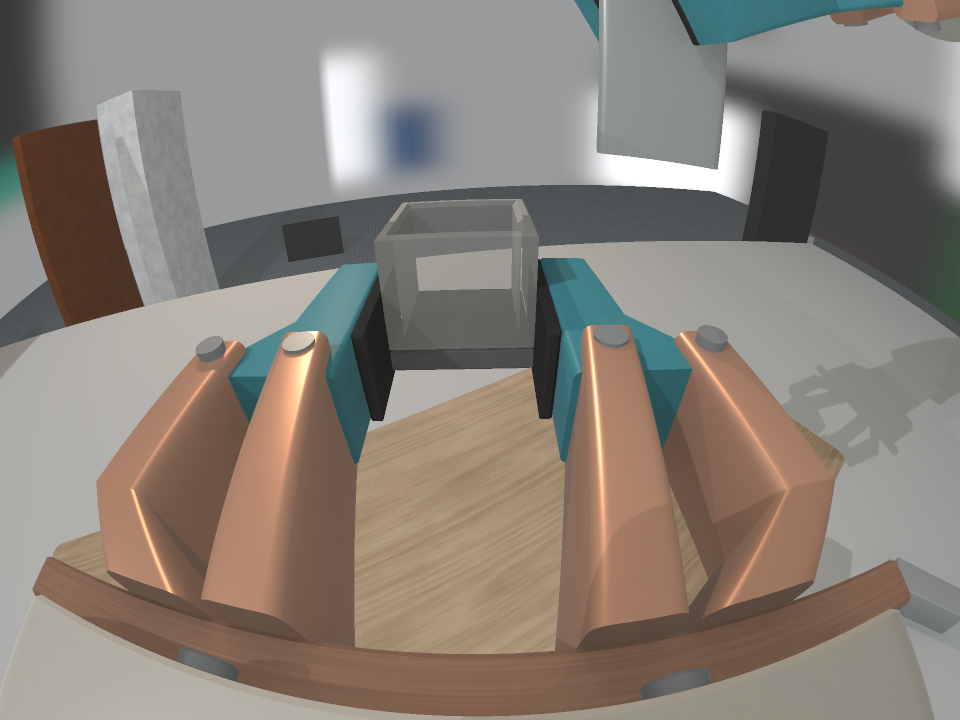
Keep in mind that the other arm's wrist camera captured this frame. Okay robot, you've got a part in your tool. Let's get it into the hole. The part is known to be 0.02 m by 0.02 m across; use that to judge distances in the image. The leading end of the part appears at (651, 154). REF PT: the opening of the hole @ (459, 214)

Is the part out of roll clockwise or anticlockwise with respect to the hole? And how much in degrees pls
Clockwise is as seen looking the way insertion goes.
14.7° clockwise
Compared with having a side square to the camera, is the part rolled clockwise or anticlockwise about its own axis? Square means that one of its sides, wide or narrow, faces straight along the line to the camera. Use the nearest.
anticlockwise
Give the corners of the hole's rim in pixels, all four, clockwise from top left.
(411, 204), (512, 201), (521, 229), (392, 233)
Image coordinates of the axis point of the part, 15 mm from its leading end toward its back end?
(656, 73)
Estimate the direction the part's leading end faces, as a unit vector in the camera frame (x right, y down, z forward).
[0.02, 0.83, 0.56]
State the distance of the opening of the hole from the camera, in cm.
7.9 cm
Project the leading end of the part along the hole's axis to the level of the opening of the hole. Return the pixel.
(644, 221)
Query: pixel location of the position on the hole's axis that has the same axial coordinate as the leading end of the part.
(456, 145)
